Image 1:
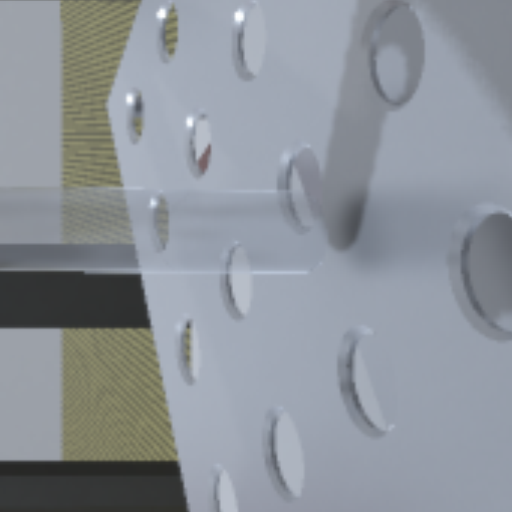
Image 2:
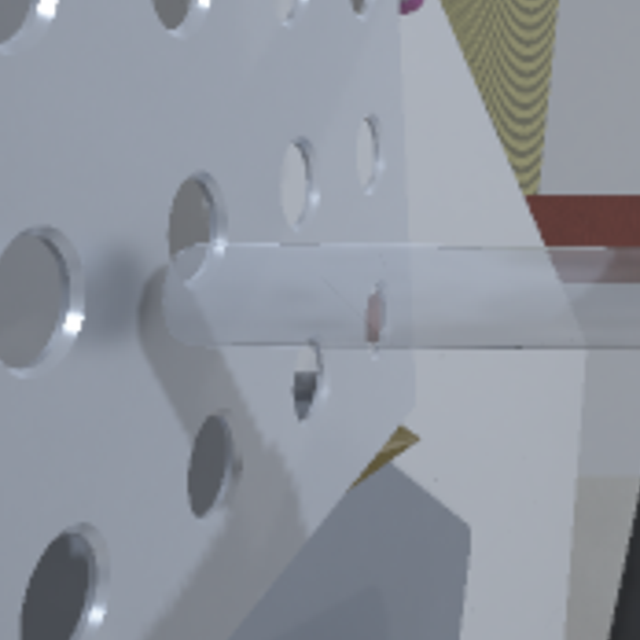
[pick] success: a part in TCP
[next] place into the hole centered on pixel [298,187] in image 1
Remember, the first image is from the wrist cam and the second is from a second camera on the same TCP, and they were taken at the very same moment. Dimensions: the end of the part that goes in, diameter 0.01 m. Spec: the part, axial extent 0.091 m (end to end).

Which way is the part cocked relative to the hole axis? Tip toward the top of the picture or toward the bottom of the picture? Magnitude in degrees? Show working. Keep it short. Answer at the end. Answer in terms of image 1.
Tip at (308, 232)
30 mm back along its center line: (63, 229)
If it were straight, that would be at (63, 231)
The difference has a component of 2.1 px toward the top of the picture
At about 8.35 px/mm, that's 2.1 / 8.35 = 0.3 mm
Its back end leans asin(0.3 / 30) = 1° that way, so its tip points toward the bottom of the picture
So: Down, 1°

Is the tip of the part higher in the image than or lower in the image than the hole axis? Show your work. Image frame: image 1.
Tip at (308, 232), hole at (298, 187)
Gap along the axis ≈ 3.1 mm
Pushed straight in, it lands at (334, 232)
Its miss has a component of 44.7 px toward the bottom of the picture
Scale that way ≈ 7.95 px/mm
Offset = 44.7 / 7.95 = 5.6 mm
So: Lower

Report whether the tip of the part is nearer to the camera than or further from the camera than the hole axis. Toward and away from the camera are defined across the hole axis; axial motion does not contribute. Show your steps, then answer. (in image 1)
Image 1: tip at (308, 232), hole at (298, 187)
Image 2: tip at (187, 294), hole at (199, 229)
Let g be the gap along the axis, d the offset away from image 1's camera, and s the offset downward in image 1
s ≈ 5.6 mm
In image 1 it looks -1.0 mm out along the axis: 0.9 g + 0.43 d - 0.01 s = -1.0
In image 2 it looks 6.2 mm across the axis (down is positive): -0.95 d - 0.32 s = 6.2
Solving: g = 3.0 mm, d = -8.4 mm
So: Nearer
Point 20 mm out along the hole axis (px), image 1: (147, 186)
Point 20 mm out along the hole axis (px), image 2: (391, 230)
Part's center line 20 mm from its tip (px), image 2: (394, 296)
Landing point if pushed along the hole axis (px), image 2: (155, 294)
